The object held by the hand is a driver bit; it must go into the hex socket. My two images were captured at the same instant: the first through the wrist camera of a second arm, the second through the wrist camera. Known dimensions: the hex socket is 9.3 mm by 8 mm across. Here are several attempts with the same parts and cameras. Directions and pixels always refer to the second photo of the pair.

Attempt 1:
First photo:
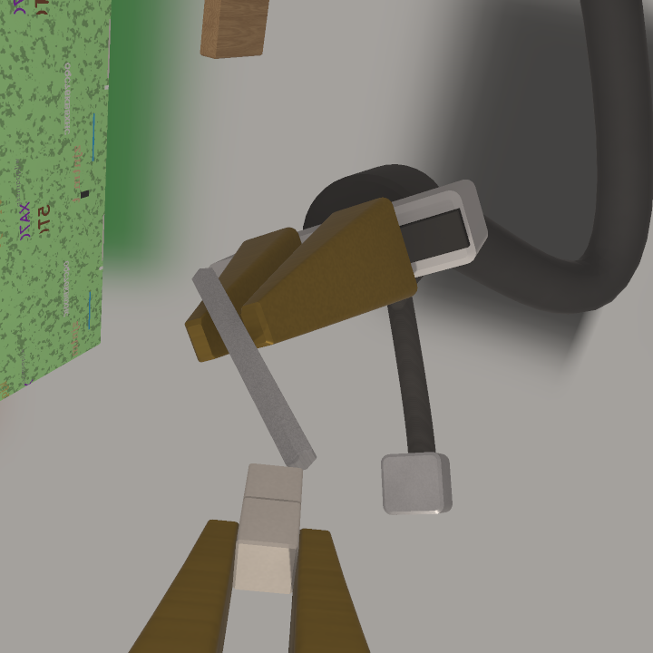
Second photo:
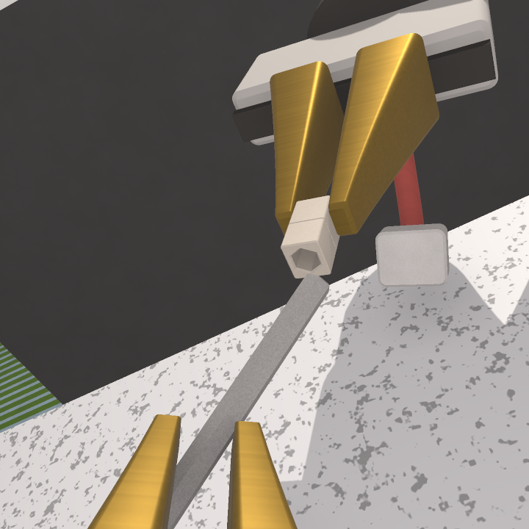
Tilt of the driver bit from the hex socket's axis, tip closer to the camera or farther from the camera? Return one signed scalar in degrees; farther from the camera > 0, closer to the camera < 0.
-23
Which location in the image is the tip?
(318, 281)
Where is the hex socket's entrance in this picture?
(305, 261)
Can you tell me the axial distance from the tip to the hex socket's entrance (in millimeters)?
10.0

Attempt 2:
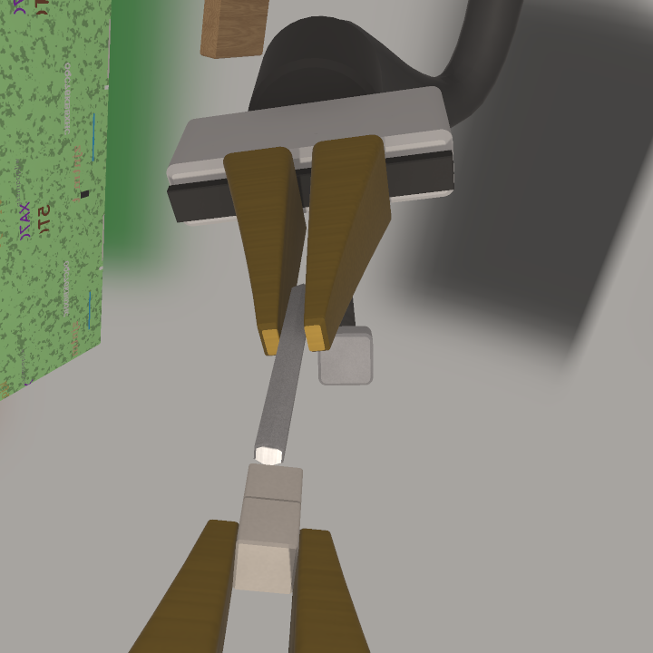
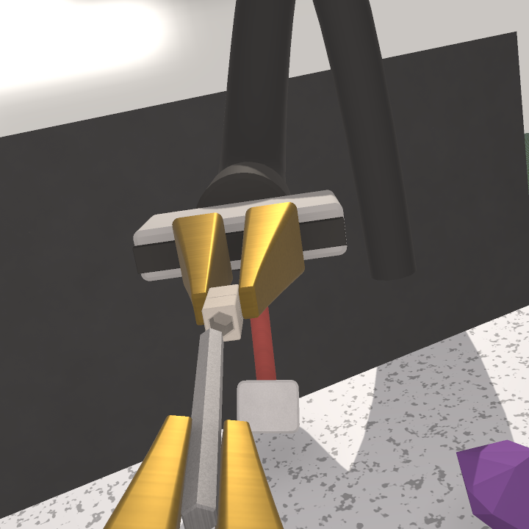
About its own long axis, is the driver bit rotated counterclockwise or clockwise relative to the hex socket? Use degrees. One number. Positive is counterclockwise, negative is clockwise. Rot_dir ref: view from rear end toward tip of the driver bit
-1
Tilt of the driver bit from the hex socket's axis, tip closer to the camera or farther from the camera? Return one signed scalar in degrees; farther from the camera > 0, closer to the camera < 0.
-4
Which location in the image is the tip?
(212, 338)
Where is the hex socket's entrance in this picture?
(221, 324)
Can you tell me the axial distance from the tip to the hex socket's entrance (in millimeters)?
11.6
